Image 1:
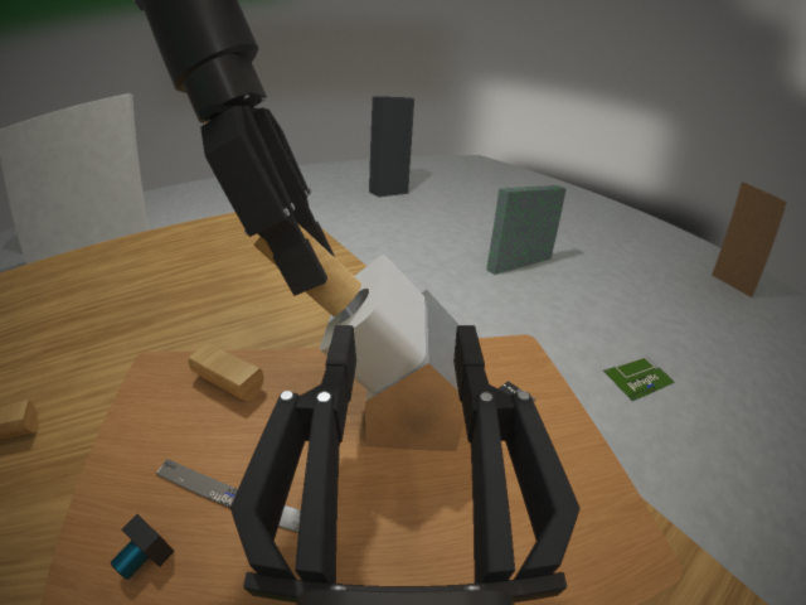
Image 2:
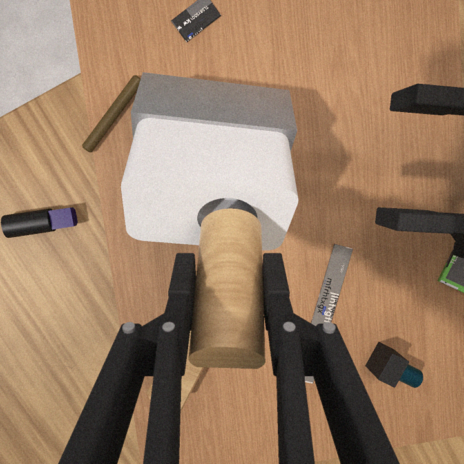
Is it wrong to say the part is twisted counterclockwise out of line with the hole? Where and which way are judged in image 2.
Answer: No
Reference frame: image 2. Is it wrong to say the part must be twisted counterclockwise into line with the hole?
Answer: Yes
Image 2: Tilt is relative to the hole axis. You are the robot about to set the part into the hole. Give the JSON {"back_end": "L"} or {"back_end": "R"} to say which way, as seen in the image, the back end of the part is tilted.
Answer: {"back_end": "L"}
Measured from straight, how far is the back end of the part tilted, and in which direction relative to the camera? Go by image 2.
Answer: 2.6°, away from the camera
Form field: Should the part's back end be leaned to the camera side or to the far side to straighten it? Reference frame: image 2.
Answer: The back end should be leaned 2.6° to the camera side.
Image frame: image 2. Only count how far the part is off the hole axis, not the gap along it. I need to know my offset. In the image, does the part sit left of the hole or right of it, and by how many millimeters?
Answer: Right of it, 2.1 mm
